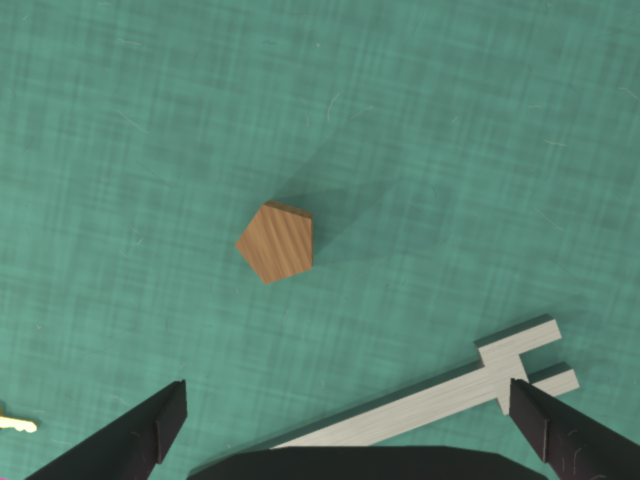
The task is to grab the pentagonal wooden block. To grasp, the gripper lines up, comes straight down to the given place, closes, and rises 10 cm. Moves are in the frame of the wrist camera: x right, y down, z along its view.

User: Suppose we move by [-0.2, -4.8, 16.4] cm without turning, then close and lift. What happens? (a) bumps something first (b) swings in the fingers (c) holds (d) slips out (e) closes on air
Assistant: a

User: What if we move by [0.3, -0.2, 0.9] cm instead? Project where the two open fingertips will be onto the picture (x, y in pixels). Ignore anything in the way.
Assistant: [204, 384] and [510, 382]

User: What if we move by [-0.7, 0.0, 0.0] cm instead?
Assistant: [163, 397] and [485, 396]

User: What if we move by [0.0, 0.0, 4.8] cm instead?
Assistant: [217, 361] and [465, 360]
